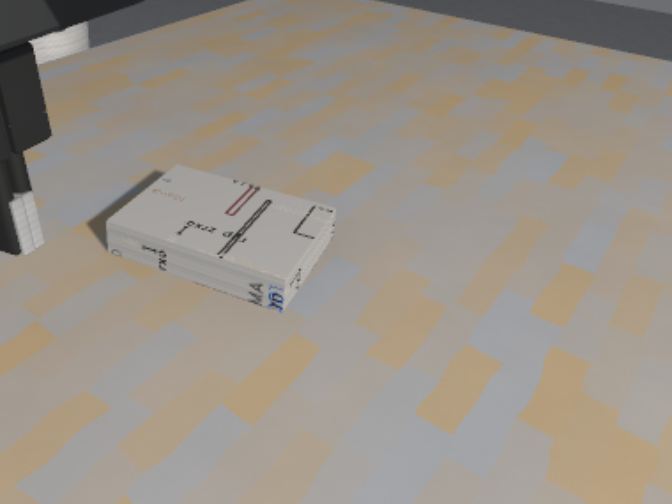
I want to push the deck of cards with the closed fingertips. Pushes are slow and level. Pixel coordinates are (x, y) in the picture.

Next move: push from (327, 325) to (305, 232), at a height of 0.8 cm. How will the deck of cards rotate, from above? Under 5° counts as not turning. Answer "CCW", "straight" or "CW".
CCW
